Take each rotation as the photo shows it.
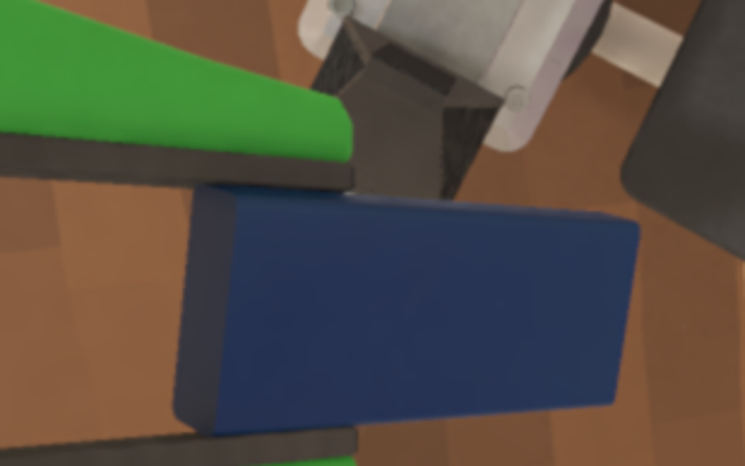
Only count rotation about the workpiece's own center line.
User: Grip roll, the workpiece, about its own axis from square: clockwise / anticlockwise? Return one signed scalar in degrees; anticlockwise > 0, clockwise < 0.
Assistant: -13
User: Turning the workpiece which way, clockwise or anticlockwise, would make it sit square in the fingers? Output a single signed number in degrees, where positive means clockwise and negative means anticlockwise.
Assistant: -13
